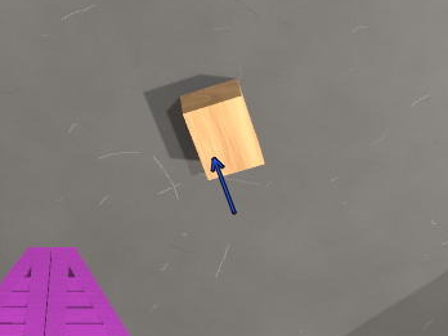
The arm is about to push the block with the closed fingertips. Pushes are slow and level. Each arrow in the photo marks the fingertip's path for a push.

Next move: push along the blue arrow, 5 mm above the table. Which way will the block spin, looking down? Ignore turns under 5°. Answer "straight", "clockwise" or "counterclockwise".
clockwise
